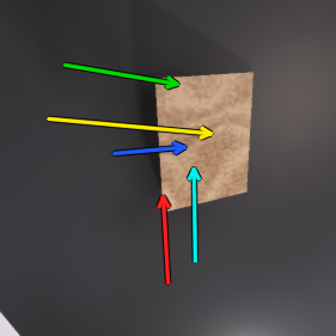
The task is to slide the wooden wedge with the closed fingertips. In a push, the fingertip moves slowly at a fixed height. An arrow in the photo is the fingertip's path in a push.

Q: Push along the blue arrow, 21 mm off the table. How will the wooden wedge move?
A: It slides along with almost no turn.
